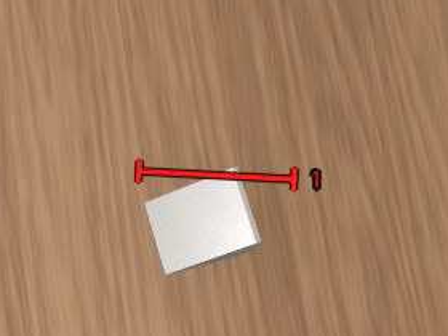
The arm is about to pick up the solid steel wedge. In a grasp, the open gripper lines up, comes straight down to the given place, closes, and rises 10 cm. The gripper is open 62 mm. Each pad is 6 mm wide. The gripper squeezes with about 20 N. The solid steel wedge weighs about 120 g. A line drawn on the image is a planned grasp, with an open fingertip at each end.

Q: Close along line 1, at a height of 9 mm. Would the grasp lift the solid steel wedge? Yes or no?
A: No
